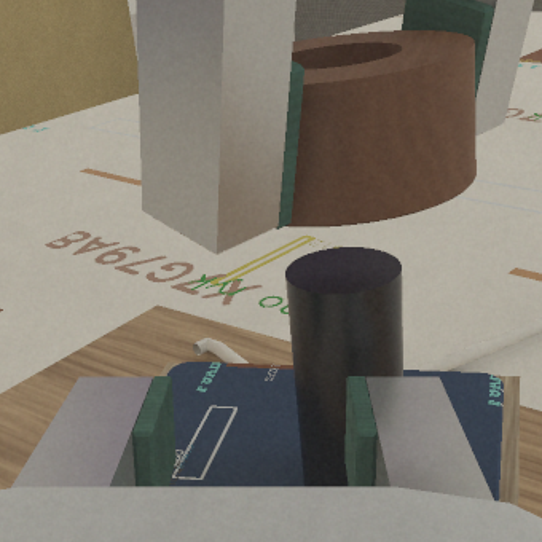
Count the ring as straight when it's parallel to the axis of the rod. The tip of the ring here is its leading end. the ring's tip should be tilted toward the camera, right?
no
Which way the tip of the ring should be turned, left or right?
It should be turned to the left.
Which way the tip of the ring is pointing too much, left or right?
It points too much to the right.
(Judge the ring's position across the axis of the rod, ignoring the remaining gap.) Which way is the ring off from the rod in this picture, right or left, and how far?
Right, 1 mm
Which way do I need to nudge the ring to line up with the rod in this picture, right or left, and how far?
Left, 1 mm
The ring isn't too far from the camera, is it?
Yes, it is.
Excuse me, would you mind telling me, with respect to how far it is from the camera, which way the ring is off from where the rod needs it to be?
Too far from the camera
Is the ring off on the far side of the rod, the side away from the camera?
Yes
